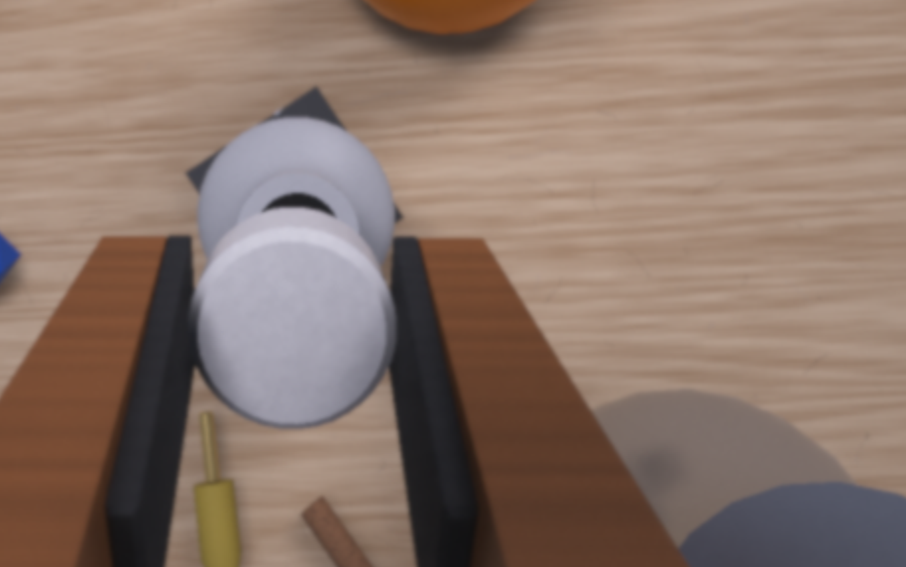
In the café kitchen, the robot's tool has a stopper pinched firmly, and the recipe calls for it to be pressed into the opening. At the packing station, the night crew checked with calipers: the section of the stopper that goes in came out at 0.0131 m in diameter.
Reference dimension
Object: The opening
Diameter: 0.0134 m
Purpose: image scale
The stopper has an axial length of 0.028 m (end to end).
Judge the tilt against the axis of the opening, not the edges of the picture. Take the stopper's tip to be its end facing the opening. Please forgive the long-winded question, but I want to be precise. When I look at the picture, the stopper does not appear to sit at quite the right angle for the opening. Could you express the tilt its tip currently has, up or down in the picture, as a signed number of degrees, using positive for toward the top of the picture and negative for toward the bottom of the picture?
+7.3°

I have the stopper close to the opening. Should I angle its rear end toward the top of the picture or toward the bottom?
Top

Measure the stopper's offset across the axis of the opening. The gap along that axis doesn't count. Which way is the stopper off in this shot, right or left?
It's off to the left.

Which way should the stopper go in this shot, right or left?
It should go right.

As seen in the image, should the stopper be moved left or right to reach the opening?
Right

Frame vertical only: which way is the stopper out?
Toward the top

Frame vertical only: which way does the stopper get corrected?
Toward the bottom

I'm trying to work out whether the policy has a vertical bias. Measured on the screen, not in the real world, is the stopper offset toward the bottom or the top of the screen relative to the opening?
Top
